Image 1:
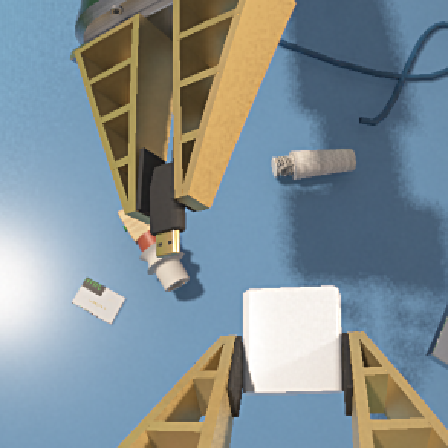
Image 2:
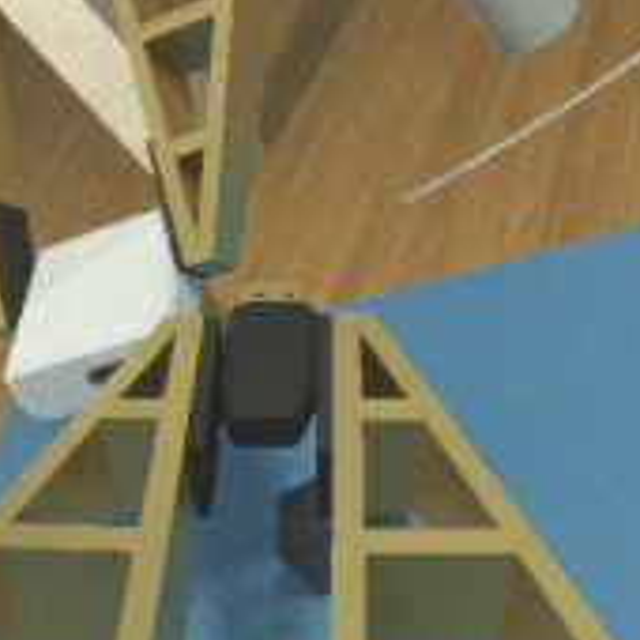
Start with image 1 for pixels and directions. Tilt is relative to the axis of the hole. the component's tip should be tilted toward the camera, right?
yes
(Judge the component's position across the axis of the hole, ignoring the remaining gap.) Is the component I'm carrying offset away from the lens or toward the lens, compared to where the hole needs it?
It's offset toward the lens.
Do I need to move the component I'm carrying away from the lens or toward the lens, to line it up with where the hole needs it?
I need to move it away from the lens.
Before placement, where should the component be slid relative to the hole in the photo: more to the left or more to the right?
It should be slid more to the right.
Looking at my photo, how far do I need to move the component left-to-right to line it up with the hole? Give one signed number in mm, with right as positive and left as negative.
+33.6 mm
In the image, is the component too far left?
Yes
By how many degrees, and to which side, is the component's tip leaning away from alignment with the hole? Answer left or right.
3 degrees, right
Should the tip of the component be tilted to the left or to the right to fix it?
The tip should be tilted to the left.
